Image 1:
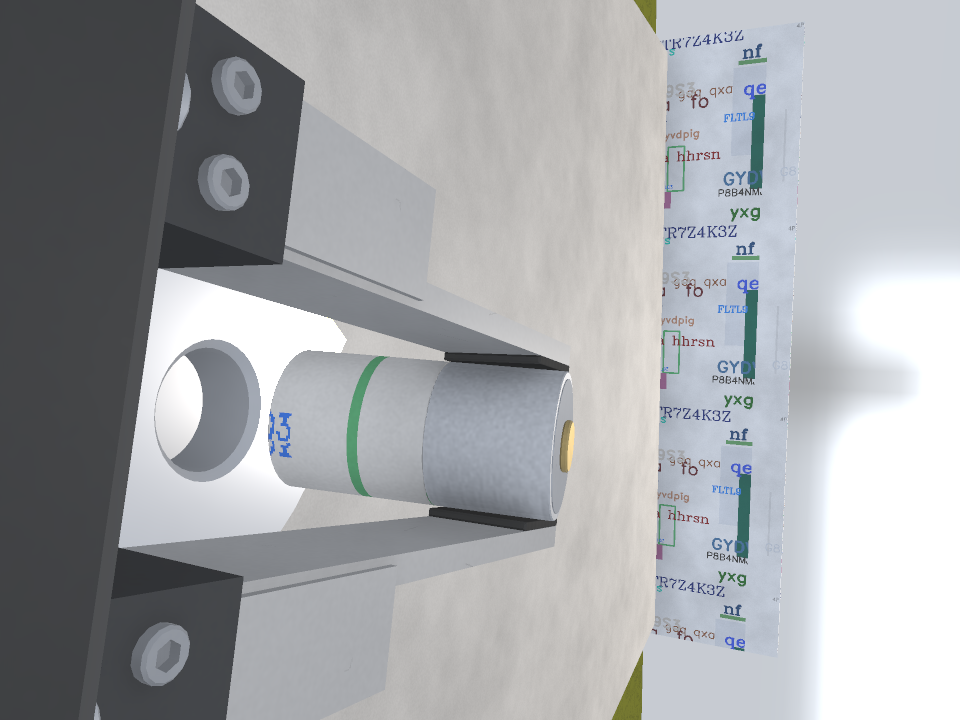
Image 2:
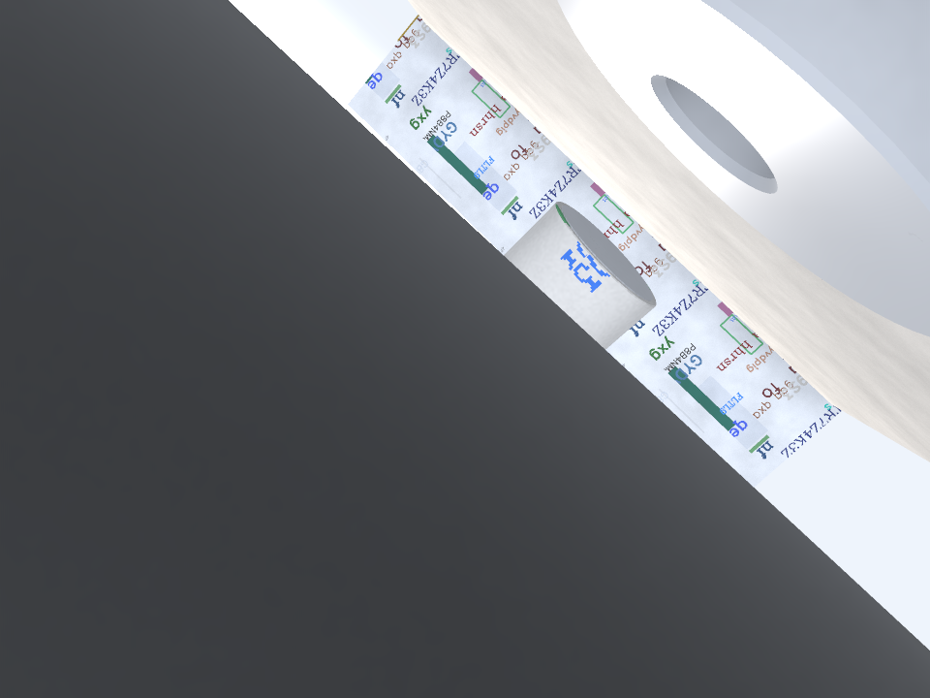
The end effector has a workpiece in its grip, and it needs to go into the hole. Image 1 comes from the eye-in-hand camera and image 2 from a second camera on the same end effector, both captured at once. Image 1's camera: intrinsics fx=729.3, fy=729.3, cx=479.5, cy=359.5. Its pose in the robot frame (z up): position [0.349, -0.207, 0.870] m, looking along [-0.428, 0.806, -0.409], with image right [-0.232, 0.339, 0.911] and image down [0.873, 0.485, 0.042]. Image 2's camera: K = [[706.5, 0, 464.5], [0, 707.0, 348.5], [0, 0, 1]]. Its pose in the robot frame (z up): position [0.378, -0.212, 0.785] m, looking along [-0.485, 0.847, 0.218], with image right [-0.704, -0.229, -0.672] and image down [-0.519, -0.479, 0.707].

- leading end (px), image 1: [302, 417]
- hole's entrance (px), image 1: [212, 410]
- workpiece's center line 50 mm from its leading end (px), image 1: [563, 445]
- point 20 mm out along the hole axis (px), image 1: [288, 417]
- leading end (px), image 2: [608, 251]
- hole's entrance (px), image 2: [712, 135]
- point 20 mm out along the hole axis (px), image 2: [631, 218]
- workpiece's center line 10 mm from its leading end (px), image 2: [568, 289]
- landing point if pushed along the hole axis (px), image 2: [721, 135]
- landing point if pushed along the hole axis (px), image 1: [194, 407]
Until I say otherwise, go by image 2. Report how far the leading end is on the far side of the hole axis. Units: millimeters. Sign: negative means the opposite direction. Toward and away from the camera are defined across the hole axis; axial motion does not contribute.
-5
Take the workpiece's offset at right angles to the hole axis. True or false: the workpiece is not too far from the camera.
True
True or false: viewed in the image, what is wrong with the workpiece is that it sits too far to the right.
True
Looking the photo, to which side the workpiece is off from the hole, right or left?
Right
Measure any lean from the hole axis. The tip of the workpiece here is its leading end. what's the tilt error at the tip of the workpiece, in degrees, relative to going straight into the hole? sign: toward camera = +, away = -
+10°
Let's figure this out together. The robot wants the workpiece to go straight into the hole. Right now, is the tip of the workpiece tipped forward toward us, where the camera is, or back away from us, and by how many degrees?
Forward toward us, 10 degrees.
